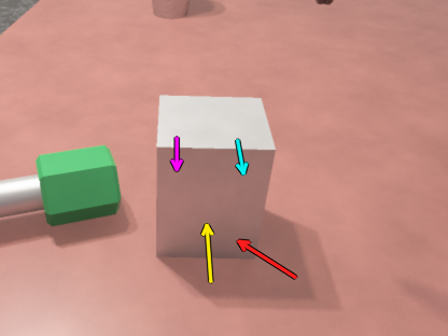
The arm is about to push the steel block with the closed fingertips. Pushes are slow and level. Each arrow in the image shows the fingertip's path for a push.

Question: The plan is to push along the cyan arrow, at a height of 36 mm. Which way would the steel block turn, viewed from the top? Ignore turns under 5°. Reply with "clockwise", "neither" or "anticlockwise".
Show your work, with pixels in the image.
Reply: The push goes from (237, 140) to (243, 173).
In the image, it goes mostly down.
The center of mass is at (207, 178). Projected to the push's height, it's at (207, 185).
The push's line passes right of the center of mass.
Pushing down, right of the center of mass, turns it clockwise.
Answer: clockwise
